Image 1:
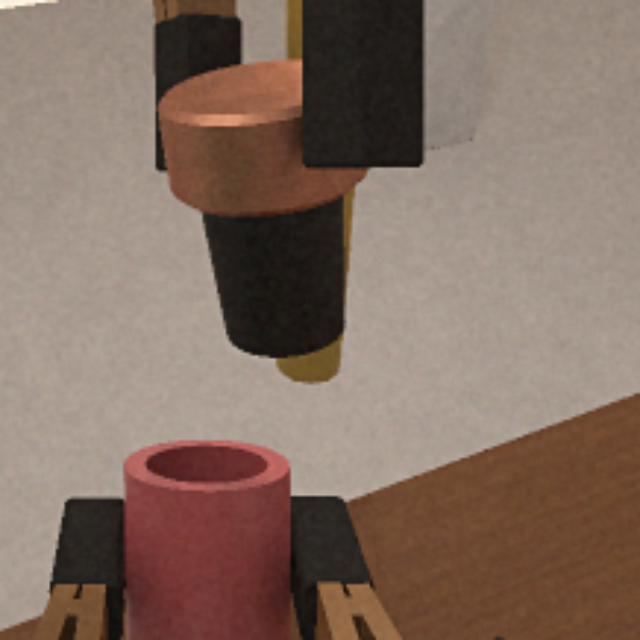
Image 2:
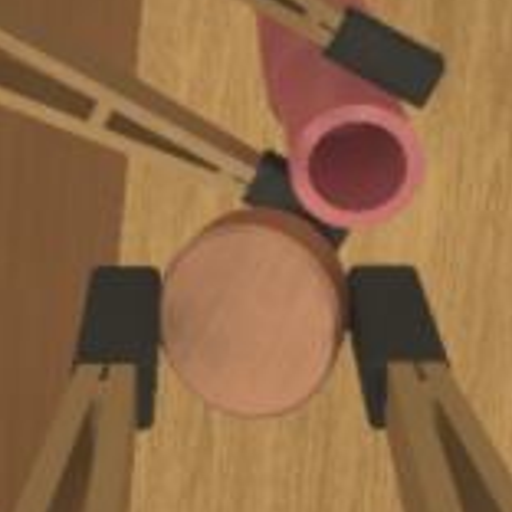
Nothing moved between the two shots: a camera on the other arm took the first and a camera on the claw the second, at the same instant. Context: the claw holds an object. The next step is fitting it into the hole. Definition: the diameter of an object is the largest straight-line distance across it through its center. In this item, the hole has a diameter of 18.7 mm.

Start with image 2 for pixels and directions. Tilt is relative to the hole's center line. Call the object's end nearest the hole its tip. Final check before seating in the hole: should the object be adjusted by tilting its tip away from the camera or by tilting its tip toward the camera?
It should be adjusted by tilting its tip 19° toward the camera.

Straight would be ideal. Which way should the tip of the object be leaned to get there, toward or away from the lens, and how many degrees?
Toward the lens, 19°

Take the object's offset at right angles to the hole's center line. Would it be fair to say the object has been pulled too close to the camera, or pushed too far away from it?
pushed

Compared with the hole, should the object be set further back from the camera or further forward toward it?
Further forward

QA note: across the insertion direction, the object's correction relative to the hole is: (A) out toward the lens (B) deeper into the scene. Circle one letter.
A

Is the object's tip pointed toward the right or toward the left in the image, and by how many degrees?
Toward the right, 10°

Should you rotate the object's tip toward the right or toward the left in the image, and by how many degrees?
Toward the left, 10°

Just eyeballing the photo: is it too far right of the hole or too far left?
It's too far left.

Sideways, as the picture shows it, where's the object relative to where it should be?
Too far left
